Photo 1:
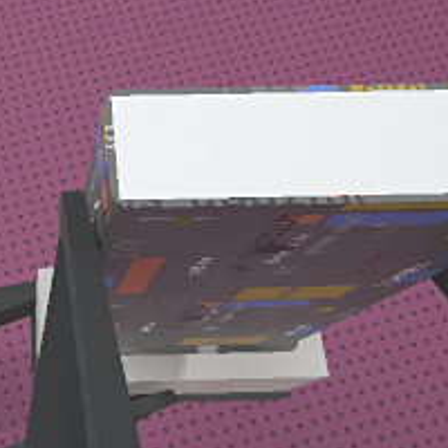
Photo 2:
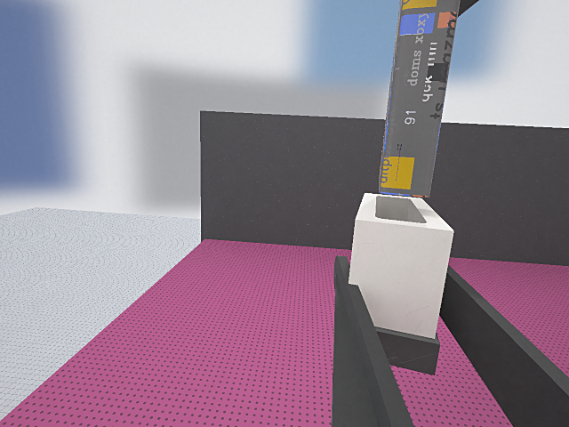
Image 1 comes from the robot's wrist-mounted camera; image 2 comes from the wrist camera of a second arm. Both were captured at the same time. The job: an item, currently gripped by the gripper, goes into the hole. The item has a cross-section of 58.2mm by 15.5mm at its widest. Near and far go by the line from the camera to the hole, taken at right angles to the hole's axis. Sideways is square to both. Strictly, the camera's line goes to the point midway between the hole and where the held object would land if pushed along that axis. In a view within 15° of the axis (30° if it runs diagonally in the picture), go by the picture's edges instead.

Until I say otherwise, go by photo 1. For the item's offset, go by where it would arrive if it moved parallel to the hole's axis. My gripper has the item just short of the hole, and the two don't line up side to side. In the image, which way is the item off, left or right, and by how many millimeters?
Left, 1.8 mm
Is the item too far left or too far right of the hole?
left
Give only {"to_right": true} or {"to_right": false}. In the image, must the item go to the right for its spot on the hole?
{"to_right": true}
